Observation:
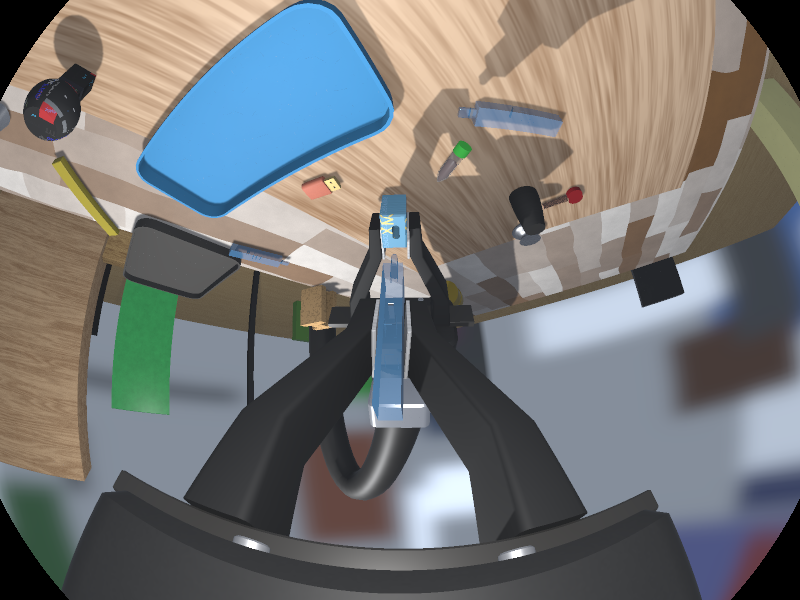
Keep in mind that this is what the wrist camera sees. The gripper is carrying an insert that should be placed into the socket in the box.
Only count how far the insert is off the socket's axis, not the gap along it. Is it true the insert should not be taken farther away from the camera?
Yes
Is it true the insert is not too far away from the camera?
No
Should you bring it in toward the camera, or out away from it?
In toward the camera
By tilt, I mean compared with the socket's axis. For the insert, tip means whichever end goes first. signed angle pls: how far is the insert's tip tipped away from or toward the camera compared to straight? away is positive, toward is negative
+1.7°
